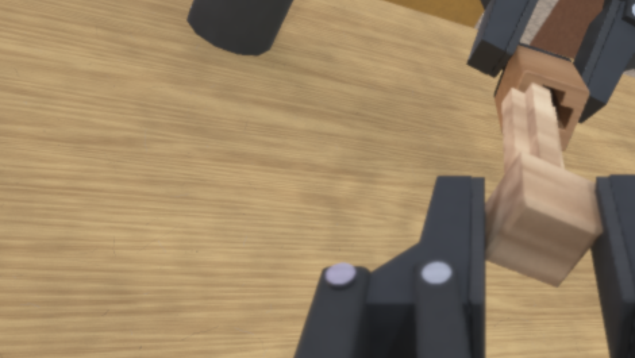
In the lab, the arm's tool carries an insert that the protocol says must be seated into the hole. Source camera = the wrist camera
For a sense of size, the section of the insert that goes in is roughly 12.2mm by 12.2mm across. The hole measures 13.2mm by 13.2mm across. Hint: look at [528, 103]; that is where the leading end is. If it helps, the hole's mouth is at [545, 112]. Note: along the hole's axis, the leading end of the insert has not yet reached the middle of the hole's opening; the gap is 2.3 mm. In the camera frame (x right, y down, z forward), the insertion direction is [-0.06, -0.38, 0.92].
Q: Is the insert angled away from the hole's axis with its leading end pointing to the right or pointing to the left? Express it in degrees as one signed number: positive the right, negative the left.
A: 7.0
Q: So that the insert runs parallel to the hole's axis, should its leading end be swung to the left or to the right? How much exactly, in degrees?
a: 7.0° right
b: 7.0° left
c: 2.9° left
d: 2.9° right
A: b
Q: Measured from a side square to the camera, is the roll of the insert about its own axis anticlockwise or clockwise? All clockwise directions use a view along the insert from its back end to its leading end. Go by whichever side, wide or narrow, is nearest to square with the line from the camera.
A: Clockwise
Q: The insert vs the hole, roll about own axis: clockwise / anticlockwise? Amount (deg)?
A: Clockwise, 8.2°
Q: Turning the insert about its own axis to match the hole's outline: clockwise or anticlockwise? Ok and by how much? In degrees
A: Anticlockwise, 8.2°
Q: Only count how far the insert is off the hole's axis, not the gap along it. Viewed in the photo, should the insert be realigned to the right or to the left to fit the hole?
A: Right
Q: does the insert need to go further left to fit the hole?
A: no
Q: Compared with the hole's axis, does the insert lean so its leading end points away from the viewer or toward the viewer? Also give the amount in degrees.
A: Toward, 9.4°
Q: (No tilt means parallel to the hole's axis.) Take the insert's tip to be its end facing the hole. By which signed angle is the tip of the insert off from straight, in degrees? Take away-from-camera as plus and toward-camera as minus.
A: -9.4°
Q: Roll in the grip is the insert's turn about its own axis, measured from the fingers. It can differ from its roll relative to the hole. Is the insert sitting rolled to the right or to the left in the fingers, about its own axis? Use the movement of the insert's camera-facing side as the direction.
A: Right
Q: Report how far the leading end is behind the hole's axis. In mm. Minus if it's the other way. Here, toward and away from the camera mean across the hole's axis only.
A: -4.8
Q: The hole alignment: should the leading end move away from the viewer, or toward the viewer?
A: Away
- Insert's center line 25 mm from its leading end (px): [534, 164]
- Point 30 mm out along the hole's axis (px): [564, 163]
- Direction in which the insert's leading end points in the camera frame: [0.00, -0.55, 0.83]
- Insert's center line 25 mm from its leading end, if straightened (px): [541, 144]
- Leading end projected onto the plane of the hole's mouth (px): [527, 100]
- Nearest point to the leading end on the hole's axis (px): [546, 115]
